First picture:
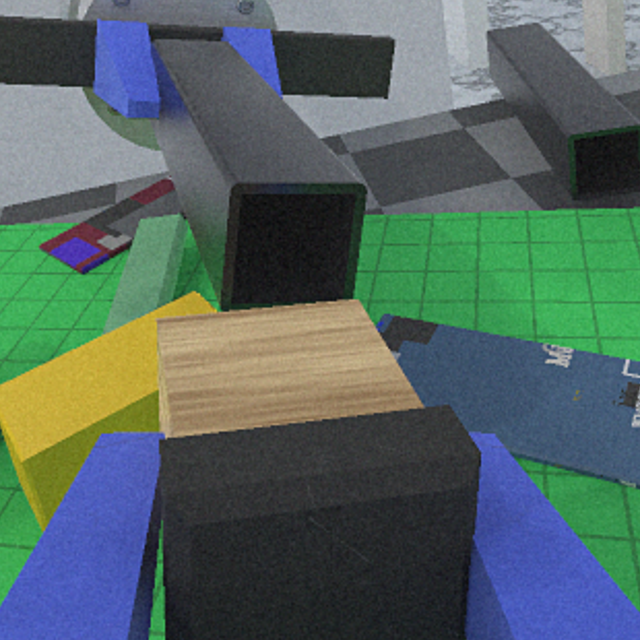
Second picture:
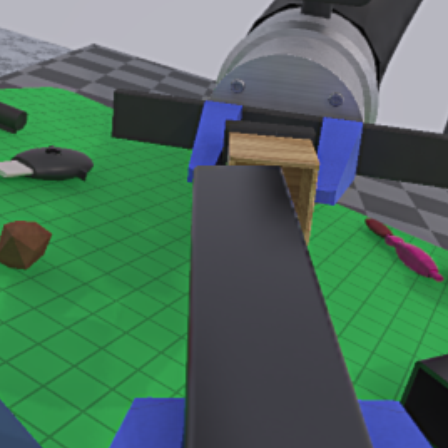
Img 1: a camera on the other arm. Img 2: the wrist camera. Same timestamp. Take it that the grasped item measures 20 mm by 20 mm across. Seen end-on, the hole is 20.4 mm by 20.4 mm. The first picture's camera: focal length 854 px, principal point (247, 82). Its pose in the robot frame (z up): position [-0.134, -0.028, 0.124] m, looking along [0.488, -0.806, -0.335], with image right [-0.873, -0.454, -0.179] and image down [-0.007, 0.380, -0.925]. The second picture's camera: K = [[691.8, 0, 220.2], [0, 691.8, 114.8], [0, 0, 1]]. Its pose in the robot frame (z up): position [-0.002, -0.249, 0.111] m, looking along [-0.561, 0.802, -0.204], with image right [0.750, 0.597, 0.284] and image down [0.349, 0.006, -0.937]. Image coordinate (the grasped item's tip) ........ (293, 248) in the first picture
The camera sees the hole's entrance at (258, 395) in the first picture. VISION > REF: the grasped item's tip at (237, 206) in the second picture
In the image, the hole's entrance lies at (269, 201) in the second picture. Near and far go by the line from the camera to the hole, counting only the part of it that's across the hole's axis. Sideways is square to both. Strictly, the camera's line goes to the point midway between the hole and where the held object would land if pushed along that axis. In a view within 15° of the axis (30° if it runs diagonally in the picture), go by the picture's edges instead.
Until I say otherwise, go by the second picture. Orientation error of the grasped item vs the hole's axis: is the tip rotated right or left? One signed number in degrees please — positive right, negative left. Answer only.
-2
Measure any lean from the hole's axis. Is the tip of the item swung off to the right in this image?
No.
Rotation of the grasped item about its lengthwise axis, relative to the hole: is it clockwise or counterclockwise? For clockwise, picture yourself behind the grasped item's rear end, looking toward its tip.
counterclockwise
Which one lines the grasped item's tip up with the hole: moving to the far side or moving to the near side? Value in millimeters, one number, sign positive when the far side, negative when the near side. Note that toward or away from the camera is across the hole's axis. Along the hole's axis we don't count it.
8.8
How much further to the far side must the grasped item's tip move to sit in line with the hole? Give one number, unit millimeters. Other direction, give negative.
8.8
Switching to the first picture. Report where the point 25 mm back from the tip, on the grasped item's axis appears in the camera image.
(253, 184)
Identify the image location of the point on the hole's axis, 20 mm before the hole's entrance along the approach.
(230, 309)
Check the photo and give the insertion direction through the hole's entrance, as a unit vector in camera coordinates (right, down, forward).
[0.18, 0.25, -0.95]
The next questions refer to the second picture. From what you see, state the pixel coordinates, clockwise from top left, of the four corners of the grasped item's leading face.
(192, 165), (282, 165), (279, 246), (193, 247)
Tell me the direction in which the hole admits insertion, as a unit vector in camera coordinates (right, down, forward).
[0.01, -0.26, 0.97]
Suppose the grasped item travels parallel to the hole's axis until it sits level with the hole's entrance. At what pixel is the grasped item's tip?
(236, 173)
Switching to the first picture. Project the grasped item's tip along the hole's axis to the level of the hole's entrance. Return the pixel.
(338, 334)
